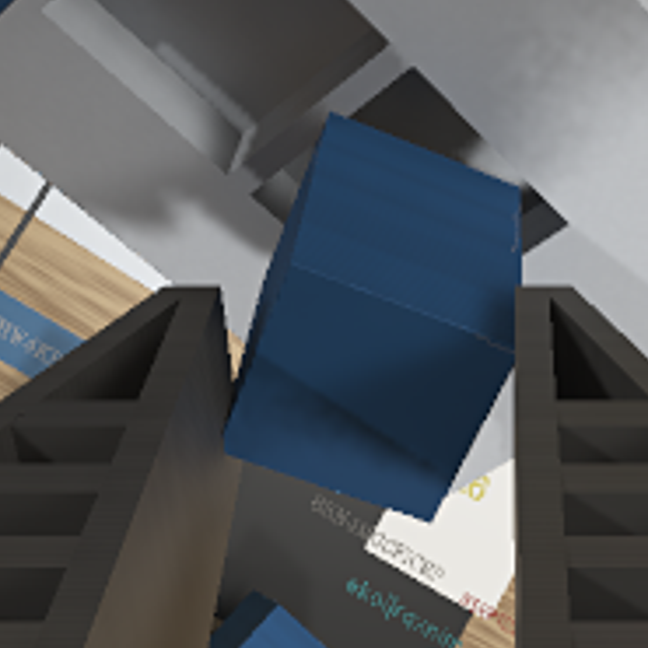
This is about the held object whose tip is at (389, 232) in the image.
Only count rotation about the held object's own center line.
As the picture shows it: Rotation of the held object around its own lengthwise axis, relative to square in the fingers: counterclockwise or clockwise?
Clockwise
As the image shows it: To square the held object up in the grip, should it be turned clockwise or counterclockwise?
Counterclockwise
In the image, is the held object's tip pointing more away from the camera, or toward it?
Away
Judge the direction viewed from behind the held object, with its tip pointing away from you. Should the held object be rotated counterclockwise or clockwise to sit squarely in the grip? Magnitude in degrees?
24 deg counterclockwise
